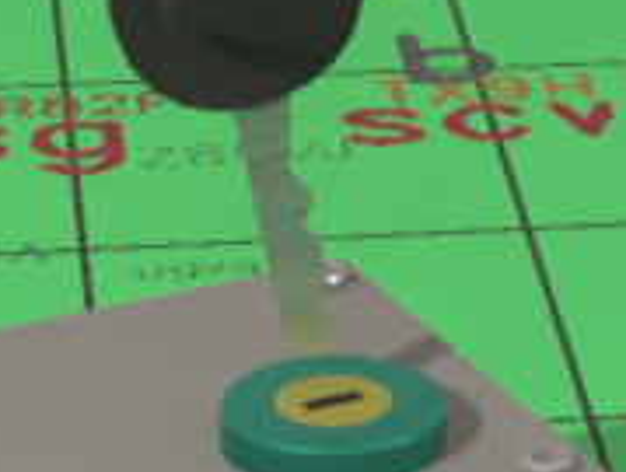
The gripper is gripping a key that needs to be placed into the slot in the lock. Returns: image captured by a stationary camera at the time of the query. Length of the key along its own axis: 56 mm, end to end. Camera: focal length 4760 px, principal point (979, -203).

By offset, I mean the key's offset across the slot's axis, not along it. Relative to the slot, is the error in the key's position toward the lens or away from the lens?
Away from the lens
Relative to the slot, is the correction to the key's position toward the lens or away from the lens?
Toward the lens
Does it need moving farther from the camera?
No.
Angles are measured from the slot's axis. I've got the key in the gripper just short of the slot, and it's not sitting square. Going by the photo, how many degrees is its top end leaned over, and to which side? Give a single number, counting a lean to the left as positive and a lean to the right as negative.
11.1°
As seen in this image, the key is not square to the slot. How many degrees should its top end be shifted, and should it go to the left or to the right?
11.1 degrees, to the right
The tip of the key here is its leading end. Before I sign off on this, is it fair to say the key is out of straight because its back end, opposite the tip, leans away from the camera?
No
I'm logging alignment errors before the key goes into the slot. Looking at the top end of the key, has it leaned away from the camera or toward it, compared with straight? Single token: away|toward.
toward
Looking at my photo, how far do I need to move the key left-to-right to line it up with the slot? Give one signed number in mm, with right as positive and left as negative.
+2 mm
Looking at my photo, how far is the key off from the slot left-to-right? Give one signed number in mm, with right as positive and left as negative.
-2 mm
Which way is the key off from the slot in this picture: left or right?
left
